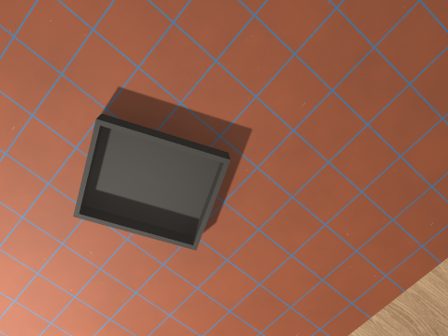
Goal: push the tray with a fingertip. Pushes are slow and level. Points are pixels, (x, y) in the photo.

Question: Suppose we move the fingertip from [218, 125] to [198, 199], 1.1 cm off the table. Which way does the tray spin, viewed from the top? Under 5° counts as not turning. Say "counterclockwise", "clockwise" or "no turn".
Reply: clockwise
